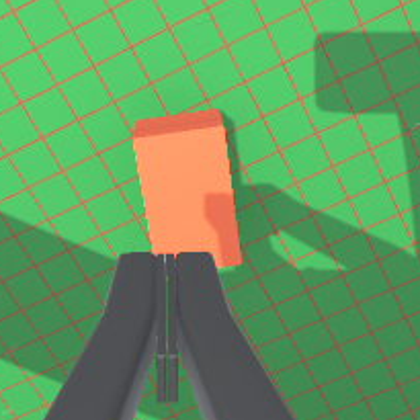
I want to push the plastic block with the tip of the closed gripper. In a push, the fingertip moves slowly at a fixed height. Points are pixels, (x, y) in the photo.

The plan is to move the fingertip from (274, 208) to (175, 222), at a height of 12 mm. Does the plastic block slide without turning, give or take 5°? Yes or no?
No
